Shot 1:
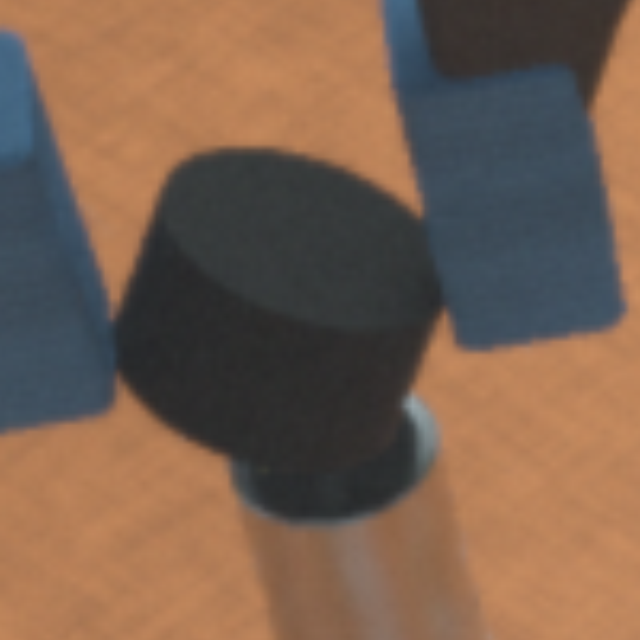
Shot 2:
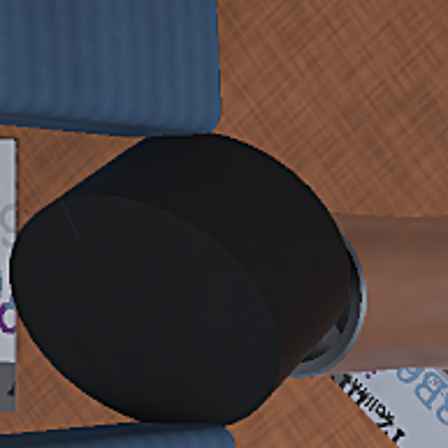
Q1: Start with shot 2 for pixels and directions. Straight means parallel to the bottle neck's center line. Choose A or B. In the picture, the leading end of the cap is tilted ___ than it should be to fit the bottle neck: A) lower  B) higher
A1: B
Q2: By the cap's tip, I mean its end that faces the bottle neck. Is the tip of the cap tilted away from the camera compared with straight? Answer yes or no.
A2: yes
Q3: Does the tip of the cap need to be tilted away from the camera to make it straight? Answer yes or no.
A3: no
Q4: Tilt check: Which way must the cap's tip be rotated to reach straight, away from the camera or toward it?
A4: The tip must be rotated 8° toward the camera.
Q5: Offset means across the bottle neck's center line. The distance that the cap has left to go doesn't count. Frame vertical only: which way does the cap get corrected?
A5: Toward the bottom
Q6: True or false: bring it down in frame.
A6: True
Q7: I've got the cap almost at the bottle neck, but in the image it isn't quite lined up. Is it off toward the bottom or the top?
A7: top
